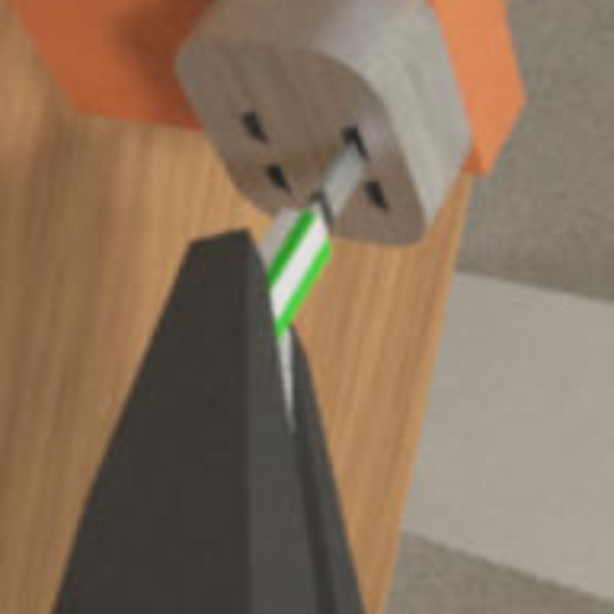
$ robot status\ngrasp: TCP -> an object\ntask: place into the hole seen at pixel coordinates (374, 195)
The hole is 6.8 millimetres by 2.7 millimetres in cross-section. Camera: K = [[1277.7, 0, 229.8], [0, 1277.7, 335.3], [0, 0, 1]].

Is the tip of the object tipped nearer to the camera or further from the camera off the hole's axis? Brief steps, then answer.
If it were straight, the object would be seen about 57° from end-on
It's seen about 51° from end-on
Its rear end leans 57 - 51 = 6° nearer to the camera, so its tip points further from the camera
Answer: Further
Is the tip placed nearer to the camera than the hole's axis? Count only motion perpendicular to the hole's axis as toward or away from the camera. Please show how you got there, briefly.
Tip at (352, 154), hole at (374, 195)
Gap along the axis ≈ 0.4 mm
Pushed straight in, it lands at (354, 152)
Its miss has a component of 27.0 px nearer to the camera
Scale that way ≈ 3.84 px/mm
Offset = 27.0 / 3.84 = 7.0 mm
Answer: Yes
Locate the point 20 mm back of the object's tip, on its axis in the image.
(290, 257)
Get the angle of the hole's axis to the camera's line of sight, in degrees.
58 degrees
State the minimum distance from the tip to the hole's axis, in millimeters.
9.0 mm
